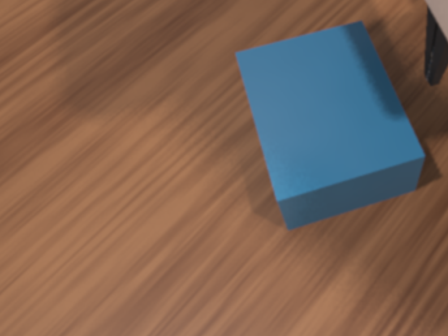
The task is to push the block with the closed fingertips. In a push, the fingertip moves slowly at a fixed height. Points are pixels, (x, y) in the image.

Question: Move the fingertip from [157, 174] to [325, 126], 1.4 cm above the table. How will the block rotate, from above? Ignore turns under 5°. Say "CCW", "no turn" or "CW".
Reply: no turn

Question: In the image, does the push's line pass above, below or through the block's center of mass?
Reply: Through it

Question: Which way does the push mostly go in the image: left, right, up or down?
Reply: right
